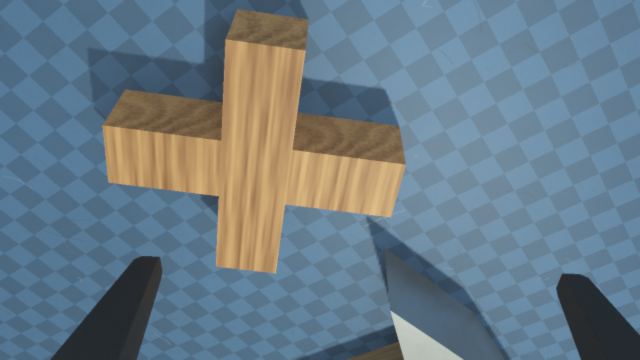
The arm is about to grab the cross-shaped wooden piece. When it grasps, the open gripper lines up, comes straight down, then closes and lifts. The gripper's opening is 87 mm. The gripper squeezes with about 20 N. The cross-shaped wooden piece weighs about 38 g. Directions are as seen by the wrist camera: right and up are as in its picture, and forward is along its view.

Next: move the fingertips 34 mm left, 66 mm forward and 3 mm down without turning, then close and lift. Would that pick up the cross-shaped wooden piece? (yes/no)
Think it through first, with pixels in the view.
Open fingertips: (116, 243) and (374, 254)
Their height above the table: 18 mm
Way in: clear.
The fingers overlap it by 4 mm from their tips.
Width at the pads: 20 mm
Once gripped, the pads press on it about 5° from head-on.
Weight: about 38 g
Center of mass: (258, 153), 34 mm horizontally from the middle of where it's gripped
The pads can hold that.
Answer: yes
